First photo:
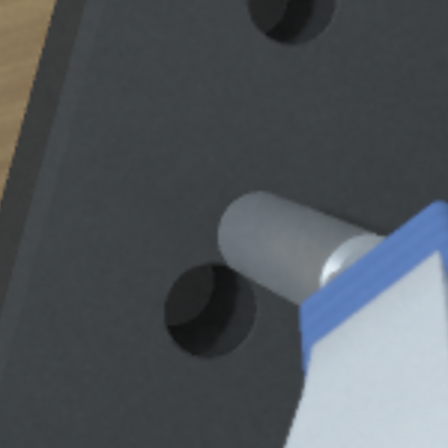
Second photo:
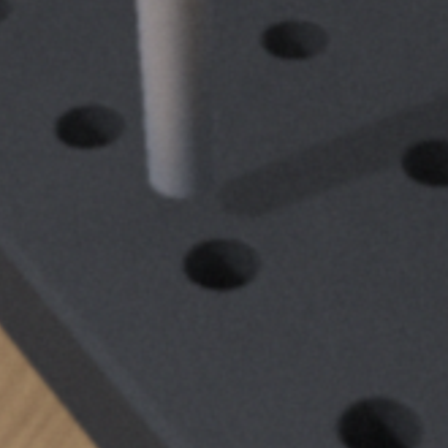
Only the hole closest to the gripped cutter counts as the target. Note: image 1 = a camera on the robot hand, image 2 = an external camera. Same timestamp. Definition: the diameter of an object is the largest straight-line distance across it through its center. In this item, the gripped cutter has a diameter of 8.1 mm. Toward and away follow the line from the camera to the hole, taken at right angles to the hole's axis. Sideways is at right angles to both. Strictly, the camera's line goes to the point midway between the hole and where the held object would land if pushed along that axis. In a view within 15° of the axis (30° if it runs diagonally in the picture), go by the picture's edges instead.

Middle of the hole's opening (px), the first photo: [211, 311]
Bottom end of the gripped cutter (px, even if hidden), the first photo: [256, 233]
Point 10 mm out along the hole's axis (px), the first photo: [238, 330]
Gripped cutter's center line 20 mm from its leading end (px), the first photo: [325, 265]
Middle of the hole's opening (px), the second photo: [222, 262]
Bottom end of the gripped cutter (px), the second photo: [183, 181]
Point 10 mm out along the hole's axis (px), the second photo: [218, 198]
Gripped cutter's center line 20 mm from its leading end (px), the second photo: [176, 43]
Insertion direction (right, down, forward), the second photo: [0.05, 0.74, 0.67]
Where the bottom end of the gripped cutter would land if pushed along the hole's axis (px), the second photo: [186, 220]
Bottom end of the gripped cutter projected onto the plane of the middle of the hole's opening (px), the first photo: [239, 224]
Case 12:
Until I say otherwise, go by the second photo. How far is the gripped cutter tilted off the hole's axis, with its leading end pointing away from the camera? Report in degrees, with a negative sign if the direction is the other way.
-1
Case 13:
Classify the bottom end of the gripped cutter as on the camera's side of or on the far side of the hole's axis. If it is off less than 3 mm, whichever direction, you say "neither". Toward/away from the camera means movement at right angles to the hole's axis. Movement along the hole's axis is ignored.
Far side
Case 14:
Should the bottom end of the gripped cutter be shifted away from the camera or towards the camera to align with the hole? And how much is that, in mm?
Towards, 8 mm
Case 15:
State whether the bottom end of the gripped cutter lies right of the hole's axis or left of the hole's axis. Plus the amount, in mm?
Left, 4 mm
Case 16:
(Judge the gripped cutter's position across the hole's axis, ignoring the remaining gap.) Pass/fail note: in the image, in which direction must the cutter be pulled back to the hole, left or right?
Right
